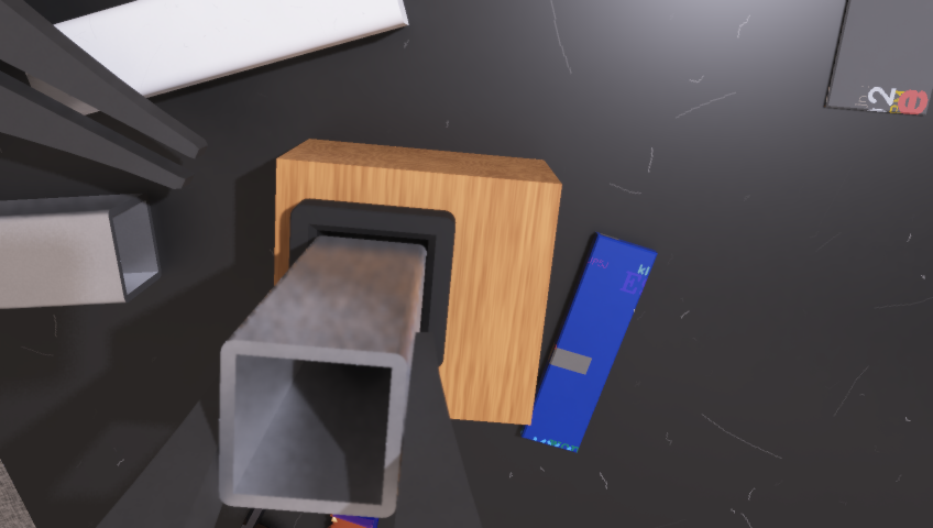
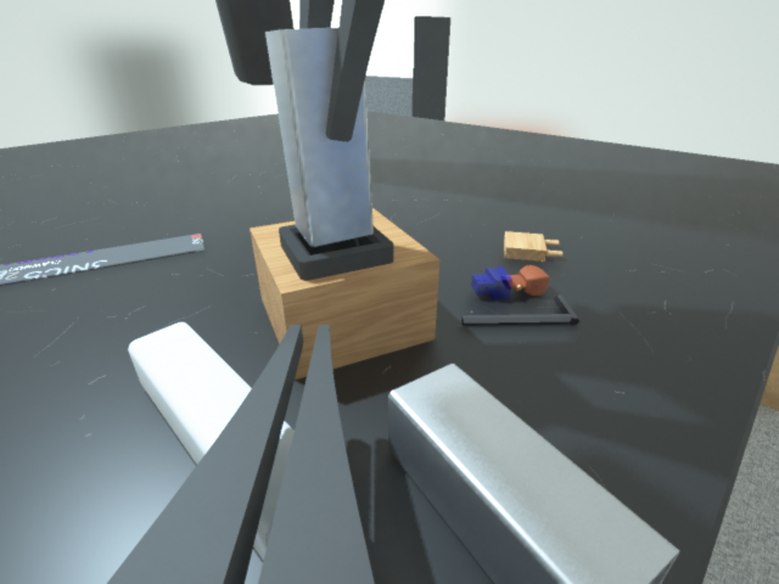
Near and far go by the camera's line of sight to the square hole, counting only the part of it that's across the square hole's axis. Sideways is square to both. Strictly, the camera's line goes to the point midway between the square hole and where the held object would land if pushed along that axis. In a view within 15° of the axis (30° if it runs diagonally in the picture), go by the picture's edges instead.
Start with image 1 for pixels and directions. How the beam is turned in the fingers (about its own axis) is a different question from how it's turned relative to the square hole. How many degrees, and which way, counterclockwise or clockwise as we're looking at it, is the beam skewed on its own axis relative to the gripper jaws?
5.4 degrees clockwise
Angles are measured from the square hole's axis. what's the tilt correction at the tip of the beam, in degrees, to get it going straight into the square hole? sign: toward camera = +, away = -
+2.1°
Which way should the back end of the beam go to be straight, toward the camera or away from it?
Away from the camera, by 2.1°.
